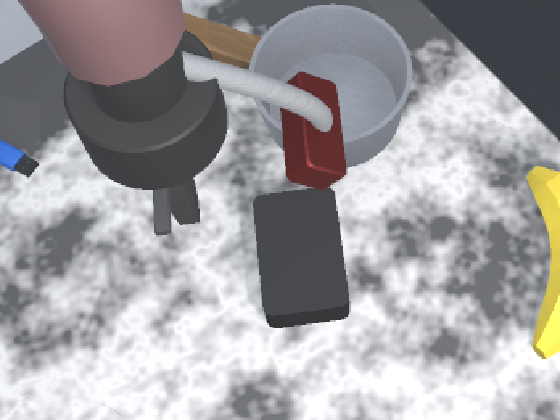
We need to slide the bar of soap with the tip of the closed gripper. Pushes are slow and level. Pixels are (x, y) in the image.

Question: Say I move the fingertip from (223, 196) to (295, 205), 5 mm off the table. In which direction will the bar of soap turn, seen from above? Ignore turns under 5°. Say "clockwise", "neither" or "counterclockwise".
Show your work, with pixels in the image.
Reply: In the image, it goes mostly right.
The center of mass is at (301, 256).
The push's line passes above the center of mass.
Pushing right, above the center of mass, turns it clockwise.
Answer: clockwise
